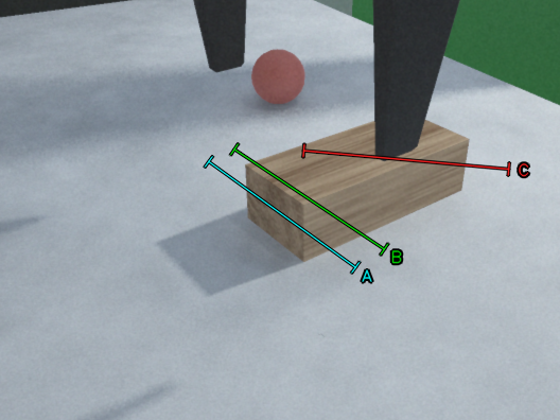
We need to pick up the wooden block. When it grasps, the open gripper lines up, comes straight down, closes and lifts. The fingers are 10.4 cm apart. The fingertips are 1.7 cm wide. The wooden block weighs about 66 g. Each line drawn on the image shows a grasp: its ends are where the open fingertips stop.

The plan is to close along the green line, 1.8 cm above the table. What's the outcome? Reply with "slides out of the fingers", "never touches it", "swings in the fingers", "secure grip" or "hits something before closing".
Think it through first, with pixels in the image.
Open fingertips: (234, 149) and (384, 249)
Way in: clear.
The fingers overlap it by 0.9 cm from their tips.
Width at the pads: 4.1 cm
Once gripped, the pads press on it head-on.
Weight: about 66 g
Center of mass: (359, 178), 3.4 cm horizontally from the middle of where it's gripped
The pads can hold that.
Answer: secure grip
